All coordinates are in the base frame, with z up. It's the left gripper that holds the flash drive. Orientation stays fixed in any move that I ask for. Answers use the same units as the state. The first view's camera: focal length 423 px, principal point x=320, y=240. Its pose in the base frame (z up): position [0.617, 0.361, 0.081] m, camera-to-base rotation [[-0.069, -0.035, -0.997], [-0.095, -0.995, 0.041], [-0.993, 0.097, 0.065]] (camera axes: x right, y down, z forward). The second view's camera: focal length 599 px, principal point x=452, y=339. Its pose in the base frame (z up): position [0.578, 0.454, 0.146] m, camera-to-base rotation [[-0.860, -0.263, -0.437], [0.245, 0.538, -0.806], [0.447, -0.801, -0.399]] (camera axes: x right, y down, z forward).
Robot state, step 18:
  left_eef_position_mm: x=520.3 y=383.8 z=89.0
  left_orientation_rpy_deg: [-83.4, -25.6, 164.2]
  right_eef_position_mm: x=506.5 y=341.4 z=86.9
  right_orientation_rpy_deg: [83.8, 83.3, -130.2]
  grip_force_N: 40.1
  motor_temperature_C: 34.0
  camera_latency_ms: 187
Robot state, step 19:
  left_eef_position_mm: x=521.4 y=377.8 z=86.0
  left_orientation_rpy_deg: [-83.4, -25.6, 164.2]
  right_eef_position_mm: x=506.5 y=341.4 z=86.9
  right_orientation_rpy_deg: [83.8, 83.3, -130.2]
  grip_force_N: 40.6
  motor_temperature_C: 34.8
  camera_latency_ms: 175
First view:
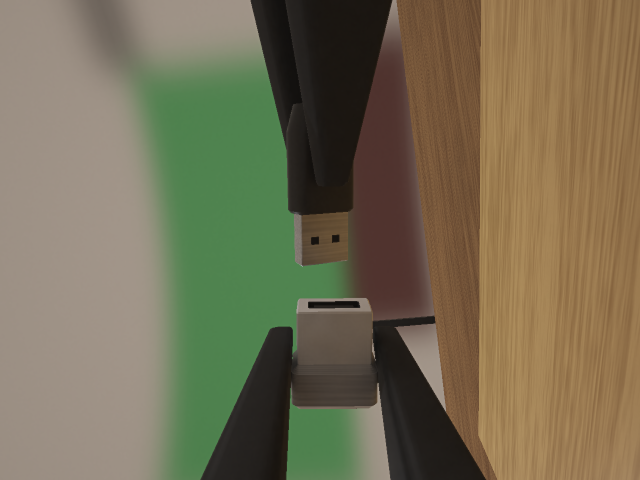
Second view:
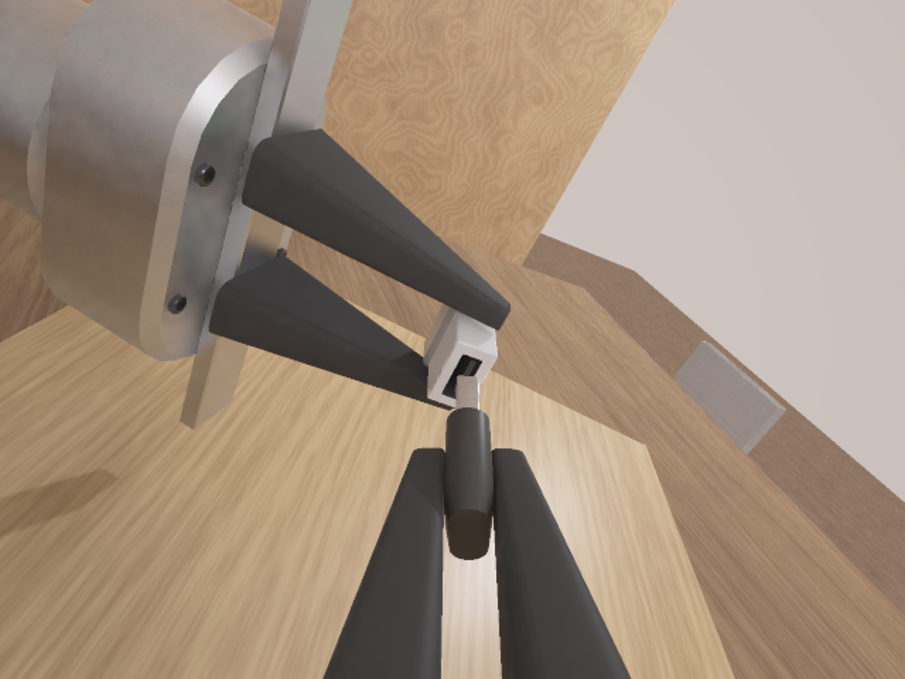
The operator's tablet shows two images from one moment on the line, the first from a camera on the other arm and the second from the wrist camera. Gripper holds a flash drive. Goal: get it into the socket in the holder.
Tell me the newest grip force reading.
40.6 N
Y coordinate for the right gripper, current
341.4 mm
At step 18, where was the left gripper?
x=520.3 y=383.8 z=89.0
